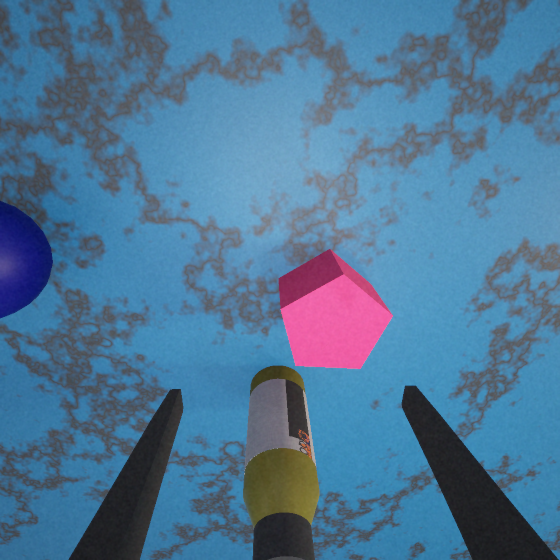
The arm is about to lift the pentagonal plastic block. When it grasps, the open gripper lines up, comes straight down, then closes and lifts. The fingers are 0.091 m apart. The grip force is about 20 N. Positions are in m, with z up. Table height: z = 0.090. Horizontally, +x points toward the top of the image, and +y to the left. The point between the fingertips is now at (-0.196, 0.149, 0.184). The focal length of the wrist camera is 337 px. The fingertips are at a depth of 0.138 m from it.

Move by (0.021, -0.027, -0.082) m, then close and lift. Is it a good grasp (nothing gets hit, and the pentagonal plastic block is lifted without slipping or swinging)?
No
